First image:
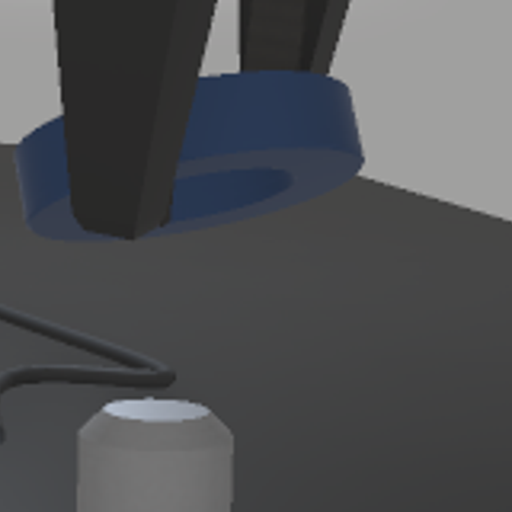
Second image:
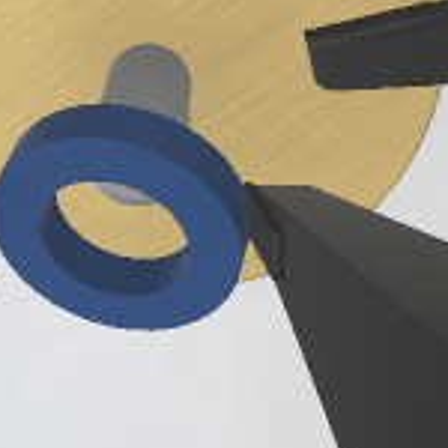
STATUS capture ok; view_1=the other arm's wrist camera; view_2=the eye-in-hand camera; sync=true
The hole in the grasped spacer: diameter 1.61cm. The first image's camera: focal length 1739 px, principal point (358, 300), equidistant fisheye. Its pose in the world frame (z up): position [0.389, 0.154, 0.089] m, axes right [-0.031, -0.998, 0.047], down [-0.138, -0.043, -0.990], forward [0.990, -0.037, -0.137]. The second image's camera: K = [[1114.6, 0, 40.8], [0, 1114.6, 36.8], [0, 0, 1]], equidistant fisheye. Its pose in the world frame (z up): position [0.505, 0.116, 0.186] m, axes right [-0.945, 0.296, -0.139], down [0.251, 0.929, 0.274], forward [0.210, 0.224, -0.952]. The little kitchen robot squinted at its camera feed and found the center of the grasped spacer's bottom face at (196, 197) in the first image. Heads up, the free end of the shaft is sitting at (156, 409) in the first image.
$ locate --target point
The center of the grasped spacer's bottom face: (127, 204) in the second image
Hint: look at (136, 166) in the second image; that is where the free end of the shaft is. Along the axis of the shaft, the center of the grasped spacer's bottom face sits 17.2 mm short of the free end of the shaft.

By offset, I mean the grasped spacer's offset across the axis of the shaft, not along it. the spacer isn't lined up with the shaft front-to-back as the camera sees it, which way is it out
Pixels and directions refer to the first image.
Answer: forward, toward the camera

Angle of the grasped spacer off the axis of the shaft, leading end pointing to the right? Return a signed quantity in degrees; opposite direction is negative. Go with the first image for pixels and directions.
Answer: 12.5

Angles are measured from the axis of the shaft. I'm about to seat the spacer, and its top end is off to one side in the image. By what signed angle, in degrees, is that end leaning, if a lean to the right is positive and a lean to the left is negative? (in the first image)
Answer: -12.5°

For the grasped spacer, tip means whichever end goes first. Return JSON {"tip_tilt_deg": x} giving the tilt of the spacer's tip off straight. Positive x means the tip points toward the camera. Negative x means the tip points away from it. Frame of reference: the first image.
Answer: {"tip_tilt_deg": 17.0}

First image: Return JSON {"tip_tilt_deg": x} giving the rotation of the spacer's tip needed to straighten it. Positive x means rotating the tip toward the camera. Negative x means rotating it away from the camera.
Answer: {"tip_tilt_deg": -17.0}
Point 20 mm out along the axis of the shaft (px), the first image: (164, 160)
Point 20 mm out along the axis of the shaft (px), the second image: (124, 239)
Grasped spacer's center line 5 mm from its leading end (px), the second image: (114, 235)
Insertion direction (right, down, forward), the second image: [0.14, -0.27, 0.95]
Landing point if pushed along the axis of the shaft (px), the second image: (136, 145)
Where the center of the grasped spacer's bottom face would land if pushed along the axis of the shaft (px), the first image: (188, 413)
